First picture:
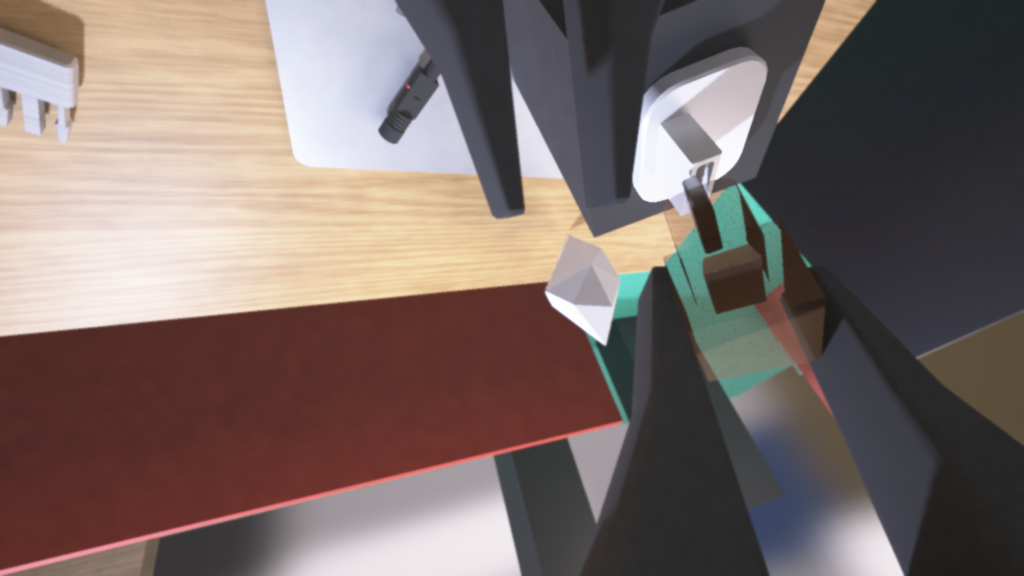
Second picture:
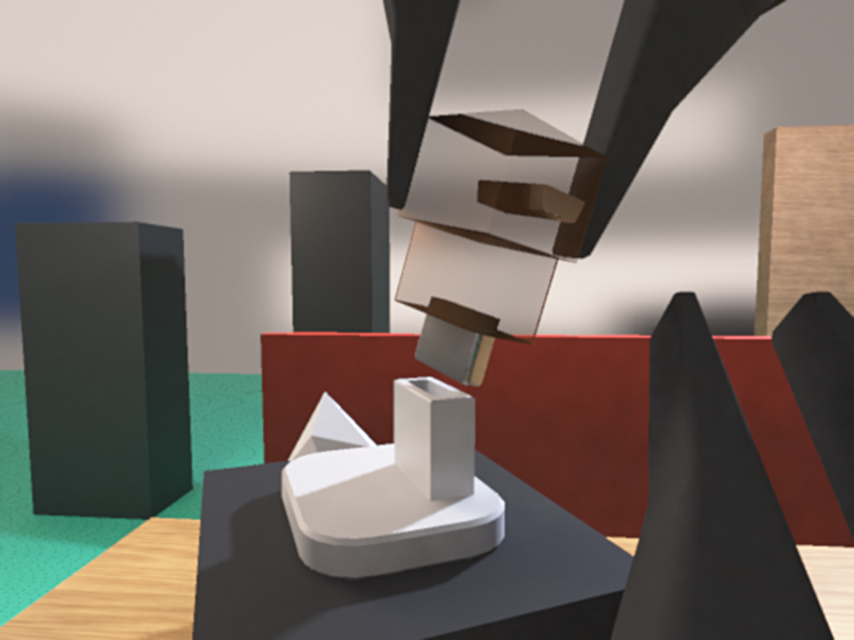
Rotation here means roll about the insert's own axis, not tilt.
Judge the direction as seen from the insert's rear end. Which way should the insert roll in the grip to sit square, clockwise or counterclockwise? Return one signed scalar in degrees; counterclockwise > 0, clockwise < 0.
-31
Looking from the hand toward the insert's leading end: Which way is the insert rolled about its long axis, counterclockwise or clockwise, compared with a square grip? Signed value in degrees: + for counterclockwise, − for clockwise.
+31
